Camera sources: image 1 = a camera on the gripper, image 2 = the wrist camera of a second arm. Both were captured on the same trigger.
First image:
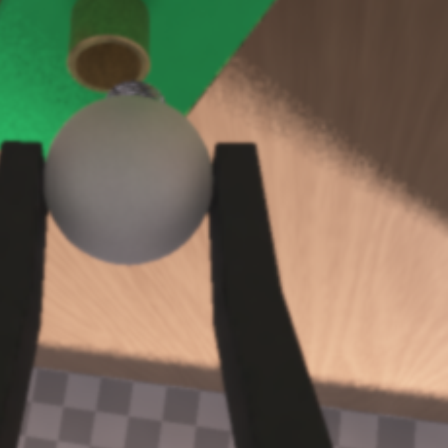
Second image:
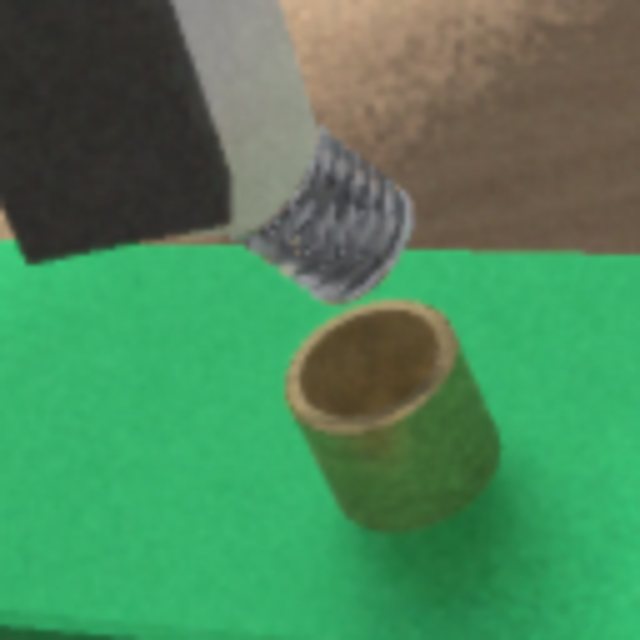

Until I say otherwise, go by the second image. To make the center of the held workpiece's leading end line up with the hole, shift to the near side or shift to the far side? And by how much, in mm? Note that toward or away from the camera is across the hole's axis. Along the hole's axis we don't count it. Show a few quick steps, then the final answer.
The second image: leading end at [366, 248], hole at [368, 362]
The first image: leading end at [134, 108], hole at [108, 66]
Let g be the gap along the axis, d the offset away from the second image's camera, and s the offset to the right in the second image
s ≈ 3.8 mm
In the second image it looks 8.7 mm out along the axis: 0.76 g + 0.65 d - 0.01 s = 8.7
In the first image it looks 5.1 mm across the axis (right is positive): 0.96 d + 0.29 s = 5.1
Solving: g = 7.9 mm, d = 4.2 mm
=> Near side, 4.2 mm
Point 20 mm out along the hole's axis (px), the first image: [105, 150]
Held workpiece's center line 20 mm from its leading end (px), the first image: [130, 158]
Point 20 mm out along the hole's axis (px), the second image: [288, 190]
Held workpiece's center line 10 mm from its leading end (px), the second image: [282, 185]
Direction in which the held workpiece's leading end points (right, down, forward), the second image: [0.69, 0.52, 0.50]
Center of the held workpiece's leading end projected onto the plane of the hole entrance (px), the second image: [396, 314]
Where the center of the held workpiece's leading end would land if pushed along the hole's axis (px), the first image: [134, 76]
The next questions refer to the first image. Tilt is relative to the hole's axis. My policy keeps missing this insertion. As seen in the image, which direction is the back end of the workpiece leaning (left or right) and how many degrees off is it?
Left, 2 degrees
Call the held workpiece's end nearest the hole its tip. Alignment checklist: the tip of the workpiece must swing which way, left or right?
left
